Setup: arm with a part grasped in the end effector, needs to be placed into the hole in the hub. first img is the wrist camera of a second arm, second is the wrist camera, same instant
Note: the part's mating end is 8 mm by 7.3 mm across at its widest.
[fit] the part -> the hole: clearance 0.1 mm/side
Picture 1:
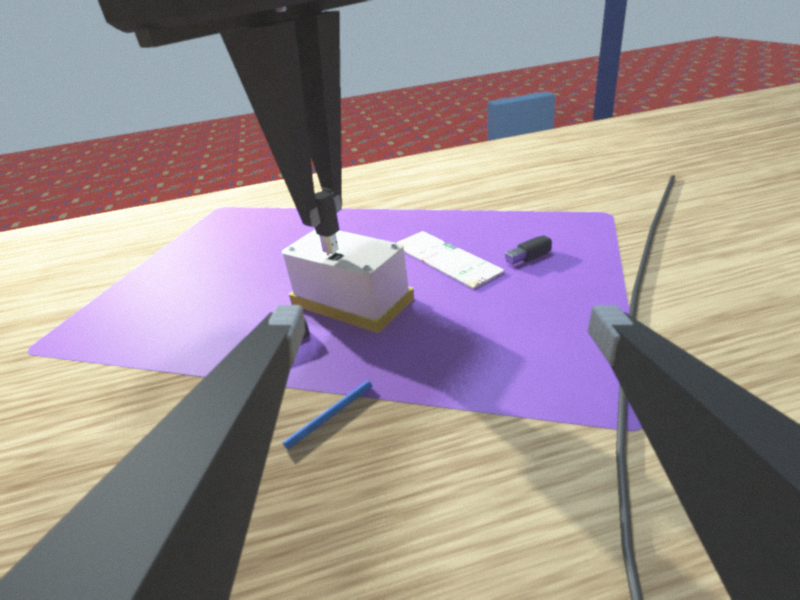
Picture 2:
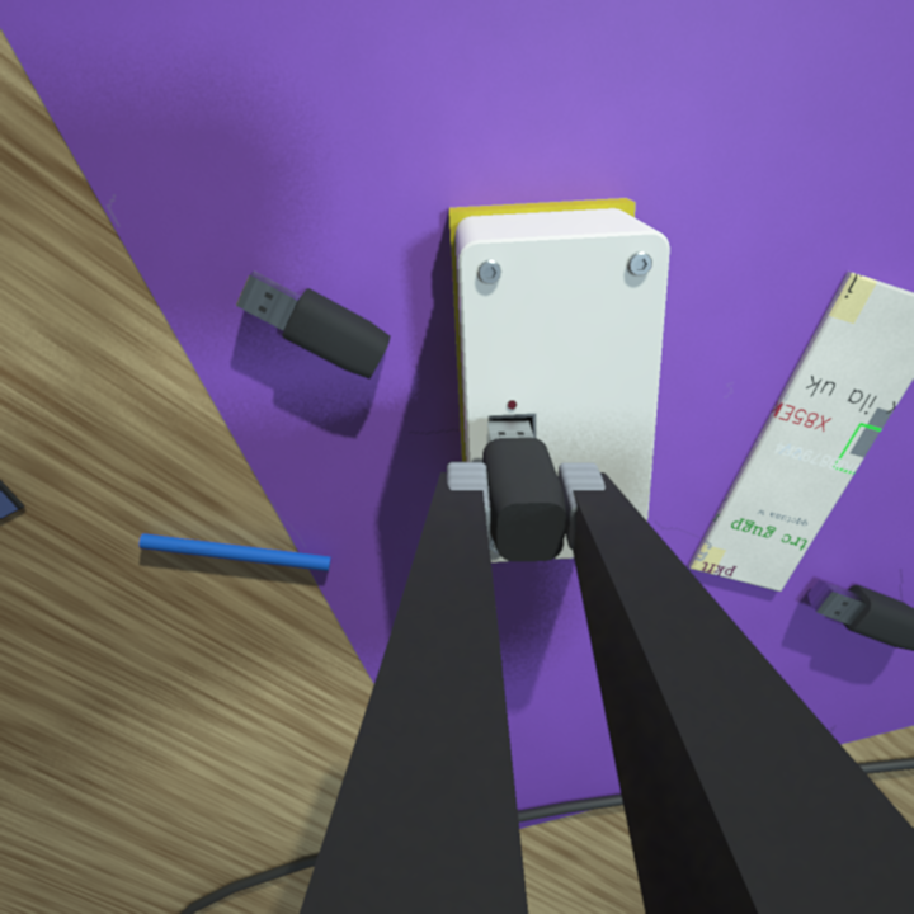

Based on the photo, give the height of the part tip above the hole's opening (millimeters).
4.6
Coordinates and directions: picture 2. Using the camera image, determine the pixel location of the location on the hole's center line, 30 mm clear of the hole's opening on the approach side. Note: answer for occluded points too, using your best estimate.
(529,510)
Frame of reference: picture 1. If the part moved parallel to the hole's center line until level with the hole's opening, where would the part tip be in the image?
(332,257)
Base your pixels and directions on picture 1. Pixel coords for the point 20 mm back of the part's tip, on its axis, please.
(325,219)
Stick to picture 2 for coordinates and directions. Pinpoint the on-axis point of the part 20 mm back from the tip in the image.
(519,487)
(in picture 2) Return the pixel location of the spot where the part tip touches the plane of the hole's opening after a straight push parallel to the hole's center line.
(505,429)
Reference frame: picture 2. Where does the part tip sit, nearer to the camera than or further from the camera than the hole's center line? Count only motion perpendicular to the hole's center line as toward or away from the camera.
nearer
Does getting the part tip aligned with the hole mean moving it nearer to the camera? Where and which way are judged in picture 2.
no
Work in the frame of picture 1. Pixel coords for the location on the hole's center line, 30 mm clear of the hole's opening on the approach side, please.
(326,210)
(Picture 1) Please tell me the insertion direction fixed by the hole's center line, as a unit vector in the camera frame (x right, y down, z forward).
[0.11, 0.83, 0.55]
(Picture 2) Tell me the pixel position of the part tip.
(507,438)
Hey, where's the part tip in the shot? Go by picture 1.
(331,250)
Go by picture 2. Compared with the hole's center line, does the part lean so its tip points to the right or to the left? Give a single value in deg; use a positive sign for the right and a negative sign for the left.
-1
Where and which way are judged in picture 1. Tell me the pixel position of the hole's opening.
(336,256)
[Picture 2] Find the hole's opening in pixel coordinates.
(512,434)
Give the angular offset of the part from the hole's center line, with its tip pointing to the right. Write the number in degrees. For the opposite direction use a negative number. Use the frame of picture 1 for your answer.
-1
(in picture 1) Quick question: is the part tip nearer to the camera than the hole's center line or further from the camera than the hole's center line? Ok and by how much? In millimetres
0.1 mm nearer
